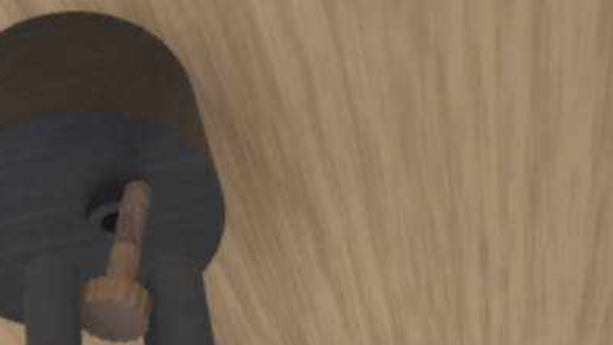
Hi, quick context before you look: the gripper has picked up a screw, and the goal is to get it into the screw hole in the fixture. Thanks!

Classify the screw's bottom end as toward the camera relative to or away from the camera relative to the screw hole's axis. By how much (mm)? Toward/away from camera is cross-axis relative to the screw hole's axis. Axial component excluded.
toward, 10 mm
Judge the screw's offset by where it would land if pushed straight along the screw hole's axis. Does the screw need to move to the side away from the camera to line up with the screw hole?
Yes
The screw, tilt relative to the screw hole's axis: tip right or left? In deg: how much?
right, 15°
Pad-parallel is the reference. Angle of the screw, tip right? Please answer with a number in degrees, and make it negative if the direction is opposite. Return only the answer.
+14
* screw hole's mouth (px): x=117, y=225
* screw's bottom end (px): x=138, y=191
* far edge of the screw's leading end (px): x=139, y=201
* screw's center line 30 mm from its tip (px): x=116, y=299
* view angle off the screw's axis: 45°
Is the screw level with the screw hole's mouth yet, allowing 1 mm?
yes
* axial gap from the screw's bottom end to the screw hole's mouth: 1 mm
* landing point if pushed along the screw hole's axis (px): x=137, y=188
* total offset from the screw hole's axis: 11 mm
